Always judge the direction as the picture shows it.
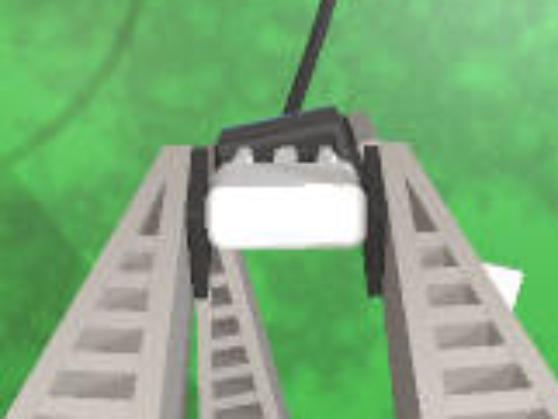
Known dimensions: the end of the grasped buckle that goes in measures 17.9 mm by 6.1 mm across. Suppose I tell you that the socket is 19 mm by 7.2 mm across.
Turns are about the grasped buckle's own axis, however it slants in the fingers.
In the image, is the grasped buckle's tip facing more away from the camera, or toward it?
away
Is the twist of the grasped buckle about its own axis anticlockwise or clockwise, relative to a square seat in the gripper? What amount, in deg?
0°
